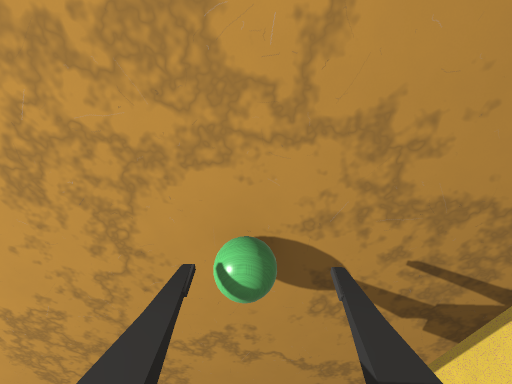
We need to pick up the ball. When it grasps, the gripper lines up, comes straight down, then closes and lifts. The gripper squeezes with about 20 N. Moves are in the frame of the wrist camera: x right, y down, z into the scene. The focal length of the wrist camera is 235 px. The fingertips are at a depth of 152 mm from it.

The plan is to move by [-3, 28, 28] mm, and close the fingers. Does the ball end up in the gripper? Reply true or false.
false

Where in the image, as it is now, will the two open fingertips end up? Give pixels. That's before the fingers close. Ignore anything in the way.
[201, 291] and [315, 293]

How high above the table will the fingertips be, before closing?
31 mm
